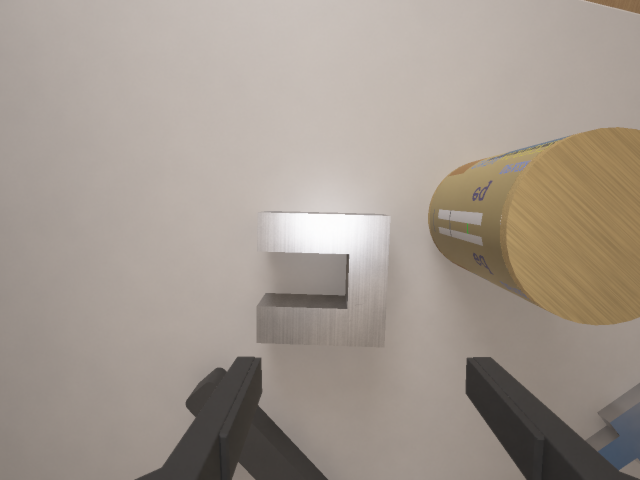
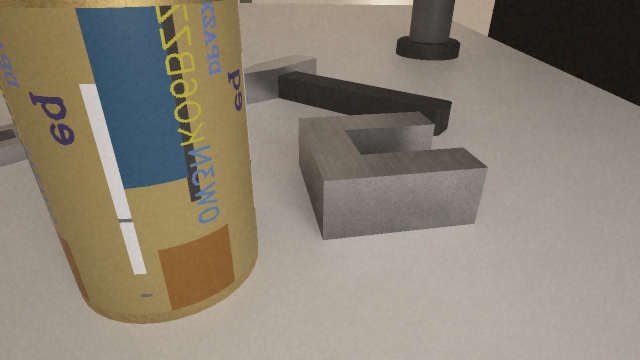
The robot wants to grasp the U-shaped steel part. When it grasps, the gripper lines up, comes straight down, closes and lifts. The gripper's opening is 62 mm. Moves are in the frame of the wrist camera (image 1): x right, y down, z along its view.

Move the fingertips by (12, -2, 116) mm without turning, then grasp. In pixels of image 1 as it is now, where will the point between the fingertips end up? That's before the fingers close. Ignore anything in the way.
(360, 302)

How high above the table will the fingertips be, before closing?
26 mm

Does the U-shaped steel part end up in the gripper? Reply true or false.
false
